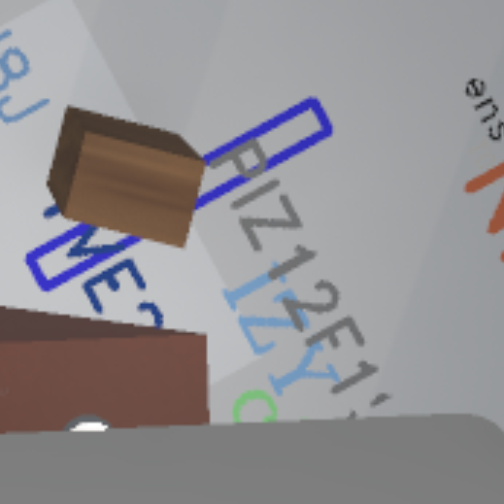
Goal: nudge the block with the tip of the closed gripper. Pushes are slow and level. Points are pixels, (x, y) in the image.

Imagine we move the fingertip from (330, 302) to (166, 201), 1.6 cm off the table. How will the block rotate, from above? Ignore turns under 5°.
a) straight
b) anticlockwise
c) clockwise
a
